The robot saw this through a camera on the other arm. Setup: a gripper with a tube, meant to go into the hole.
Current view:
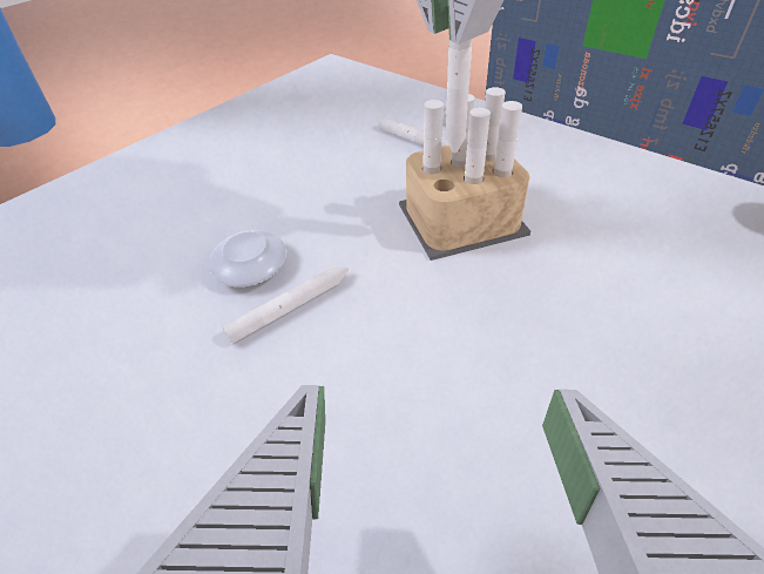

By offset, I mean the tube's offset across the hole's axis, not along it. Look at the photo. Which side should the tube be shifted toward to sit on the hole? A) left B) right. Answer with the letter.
A
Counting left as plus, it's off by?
-4.4 mm
